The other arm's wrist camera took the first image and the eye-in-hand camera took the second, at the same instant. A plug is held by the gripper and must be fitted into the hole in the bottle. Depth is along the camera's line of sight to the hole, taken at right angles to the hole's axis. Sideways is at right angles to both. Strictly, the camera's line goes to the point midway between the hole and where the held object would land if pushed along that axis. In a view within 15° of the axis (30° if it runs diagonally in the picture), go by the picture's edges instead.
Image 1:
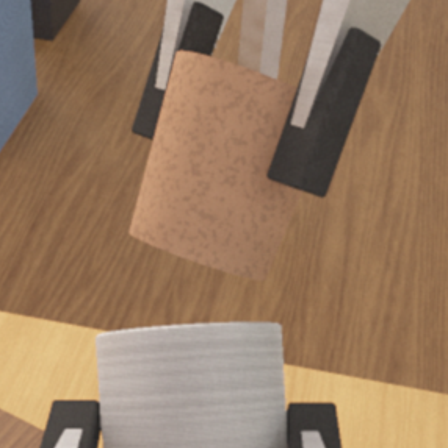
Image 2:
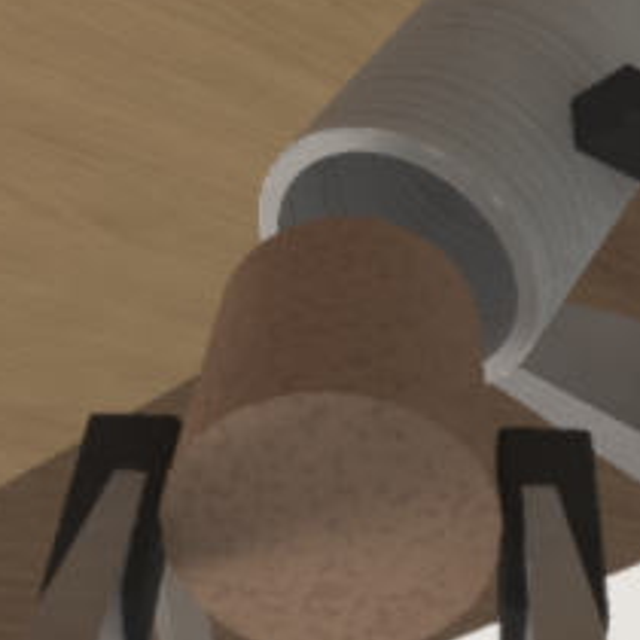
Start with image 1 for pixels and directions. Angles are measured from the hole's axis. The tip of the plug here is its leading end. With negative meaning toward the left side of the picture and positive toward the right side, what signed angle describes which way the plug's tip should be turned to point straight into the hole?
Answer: +22°
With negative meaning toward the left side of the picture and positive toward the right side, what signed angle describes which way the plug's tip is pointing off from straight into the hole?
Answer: -22°
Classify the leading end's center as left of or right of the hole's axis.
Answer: right
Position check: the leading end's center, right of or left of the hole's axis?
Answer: right
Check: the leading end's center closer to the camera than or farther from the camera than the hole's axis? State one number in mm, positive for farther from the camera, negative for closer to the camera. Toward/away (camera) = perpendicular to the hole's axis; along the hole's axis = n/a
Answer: +0.4
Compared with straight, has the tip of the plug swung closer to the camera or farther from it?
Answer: farther
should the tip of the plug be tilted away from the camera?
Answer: no
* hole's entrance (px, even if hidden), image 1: (188, 330)
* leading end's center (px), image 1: (197, 255)
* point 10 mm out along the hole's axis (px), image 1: (185, 281)
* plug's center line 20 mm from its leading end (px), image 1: (230, 159)
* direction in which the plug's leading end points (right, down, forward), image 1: [-0.33, 0.92, 0.23]
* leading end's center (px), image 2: (348, 330)
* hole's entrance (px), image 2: (395, 266)
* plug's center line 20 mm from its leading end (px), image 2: (338, 436)
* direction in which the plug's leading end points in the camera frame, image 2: [0.04, -0.59, 0.81]
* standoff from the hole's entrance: 15.0 mm
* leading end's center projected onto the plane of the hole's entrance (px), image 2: (407, 254)
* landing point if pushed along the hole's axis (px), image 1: (202, 329)
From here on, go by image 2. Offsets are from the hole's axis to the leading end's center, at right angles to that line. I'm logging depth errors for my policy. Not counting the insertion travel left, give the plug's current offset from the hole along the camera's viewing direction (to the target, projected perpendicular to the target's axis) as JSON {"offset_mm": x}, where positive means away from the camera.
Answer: {"offset_mm": -2.9}
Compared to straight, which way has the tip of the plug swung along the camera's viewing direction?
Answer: Away from the camera
